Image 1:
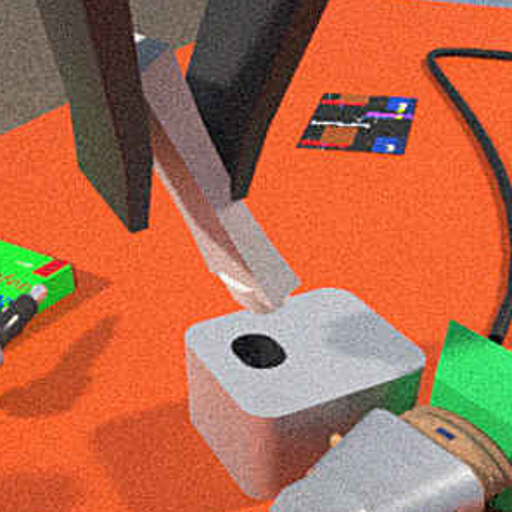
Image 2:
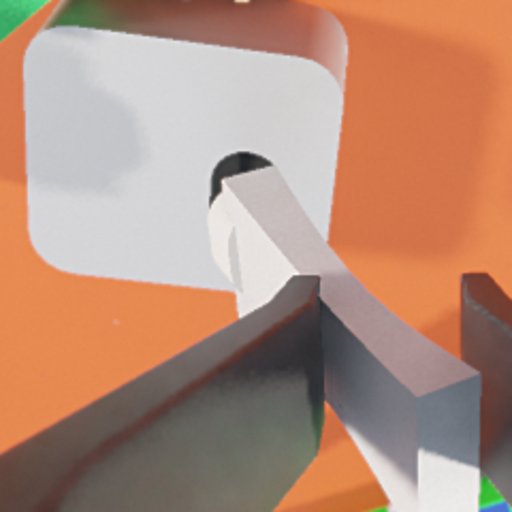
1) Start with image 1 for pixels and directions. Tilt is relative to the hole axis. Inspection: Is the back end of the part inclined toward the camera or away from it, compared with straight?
The back end is inclined 16° toward the camera.

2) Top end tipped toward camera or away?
toward

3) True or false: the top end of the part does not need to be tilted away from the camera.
False

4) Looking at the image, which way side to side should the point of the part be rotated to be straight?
Left

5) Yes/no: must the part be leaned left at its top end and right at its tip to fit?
no

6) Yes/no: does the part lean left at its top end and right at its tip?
yes

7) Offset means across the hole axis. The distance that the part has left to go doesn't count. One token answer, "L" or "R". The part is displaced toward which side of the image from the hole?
R

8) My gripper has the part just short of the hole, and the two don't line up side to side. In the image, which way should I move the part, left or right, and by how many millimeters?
Left, 1.3 mm

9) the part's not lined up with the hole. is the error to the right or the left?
to the right

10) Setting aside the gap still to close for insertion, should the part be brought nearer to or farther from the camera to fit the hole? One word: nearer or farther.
farther

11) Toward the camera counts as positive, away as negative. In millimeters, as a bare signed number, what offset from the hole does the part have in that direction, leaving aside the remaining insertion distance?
4.9

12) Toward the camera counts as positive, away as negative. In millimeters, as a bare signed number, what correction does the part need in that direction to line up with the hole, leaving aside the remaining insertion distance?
-4.9

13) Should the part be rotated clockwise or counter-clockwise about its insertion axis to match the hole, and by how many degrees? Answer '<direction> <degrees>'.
clockwise 10

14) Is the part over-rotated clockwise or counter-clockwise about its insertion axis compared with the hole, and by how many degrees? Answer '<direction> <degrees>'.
counter-clockwise 10
